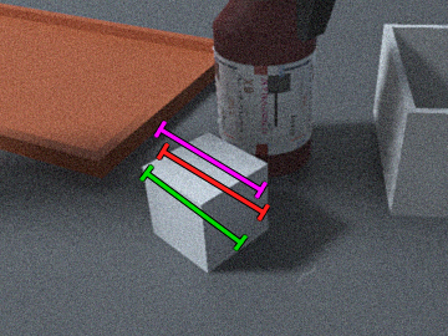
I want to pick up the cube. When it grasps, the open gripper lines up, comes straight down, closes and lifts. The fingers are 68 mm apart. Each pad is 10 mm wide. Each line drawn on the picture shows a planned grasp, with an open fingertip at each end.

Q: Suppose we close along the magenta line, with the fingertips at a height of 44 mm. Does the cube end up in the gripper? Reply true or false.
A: false
